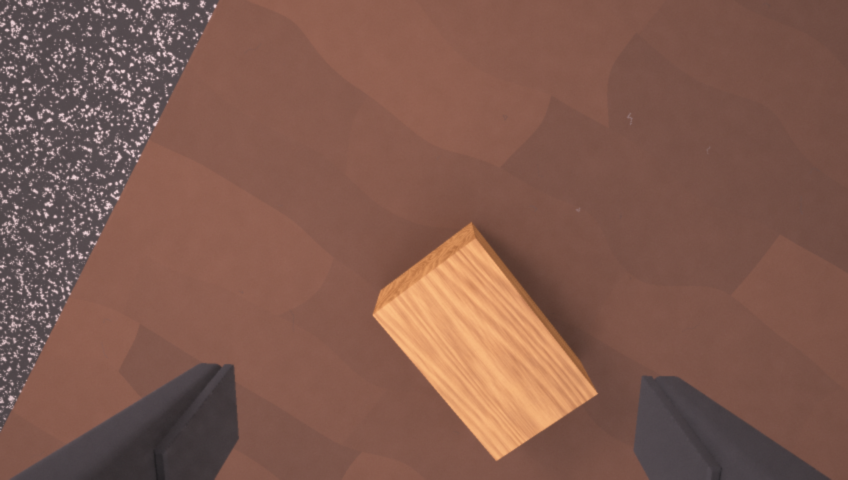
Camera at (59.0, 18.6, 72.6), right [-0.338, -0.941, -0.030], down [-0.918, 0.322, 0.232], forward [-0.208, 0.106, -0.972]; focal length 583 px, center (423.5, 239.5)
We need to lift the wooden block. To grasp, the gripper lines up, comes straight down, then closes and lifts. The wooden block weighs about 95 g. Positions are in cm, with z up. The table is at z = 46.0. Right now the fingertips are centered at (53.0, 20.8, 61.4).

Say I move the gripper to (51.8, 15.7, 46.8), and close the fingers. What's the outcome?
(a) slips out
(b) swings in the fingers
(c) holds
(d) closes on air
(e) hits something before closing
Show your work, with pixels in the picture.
Open fingertips: (460, 230) and (649, 235)
Their height above the table: 0.8 cm
Way in: a finger hits the wooden block at (461, 248).
Answer: e

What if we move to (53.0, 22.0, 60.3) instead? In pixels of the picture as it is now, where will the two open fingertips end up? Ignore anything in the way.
(207, 392) and (571, 403)

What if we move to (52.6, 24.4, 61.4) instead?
(99, 462) and (483, 474)

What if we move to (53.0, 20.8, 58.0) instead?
(280, 338) and (595, 347)
